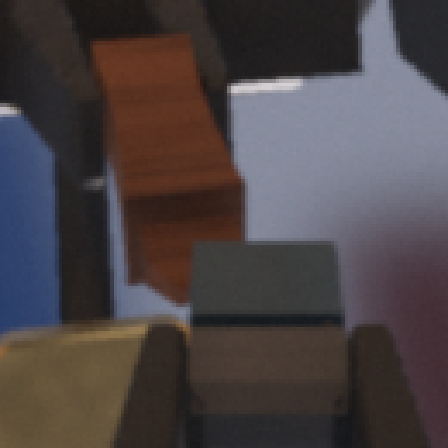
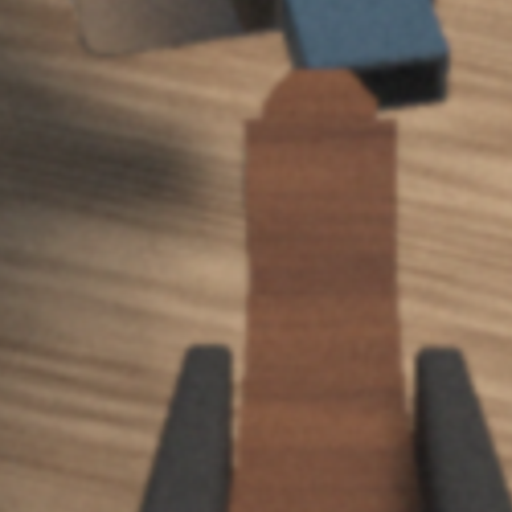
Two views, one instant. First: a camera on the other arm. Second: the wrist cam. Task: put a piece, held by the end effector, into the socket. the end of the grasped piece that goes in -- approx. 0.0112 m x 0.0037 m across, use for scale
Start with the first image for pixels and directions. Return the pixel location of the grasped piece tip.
[203, 295]

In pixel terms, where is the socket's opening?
[264, 271]

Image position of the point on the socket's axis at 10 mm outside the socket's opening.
[262, 219]

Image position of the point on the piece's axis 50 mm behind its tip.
[144, 87]

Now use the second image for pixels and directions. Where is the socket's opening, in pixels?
[378, 88]

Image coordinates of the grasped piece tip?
[318, 76]

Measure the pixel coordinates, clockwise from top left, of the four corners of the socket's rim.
[318, 77], [439, 60], [437, 98], [318, 115]

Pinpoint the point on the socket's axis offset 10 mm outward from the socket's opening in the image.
[403, 160]

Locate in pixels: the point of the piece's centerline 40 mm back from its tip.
[323, 434]

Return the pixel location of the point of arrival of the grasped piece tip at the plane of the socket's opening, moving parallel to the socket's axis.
[317, 71]

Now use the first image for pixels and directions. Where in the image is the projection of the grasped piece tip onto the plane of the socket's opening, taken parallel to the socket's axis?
[203, 299]

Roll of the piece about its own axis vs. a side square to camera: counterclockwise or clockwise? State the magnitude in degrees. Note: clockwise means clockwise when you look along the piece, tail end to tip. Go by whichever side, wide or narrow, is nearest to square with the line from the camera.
Counterclockwise, 13°

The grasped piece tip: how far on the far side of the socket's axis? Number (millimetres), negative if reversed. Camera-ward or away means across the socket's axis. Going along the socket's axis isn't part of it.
+3.5

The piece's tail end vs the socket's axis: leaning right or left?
Left

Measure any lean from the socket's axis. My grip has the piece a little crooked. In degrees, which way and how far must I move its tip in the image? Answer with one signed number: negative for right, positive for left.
11°
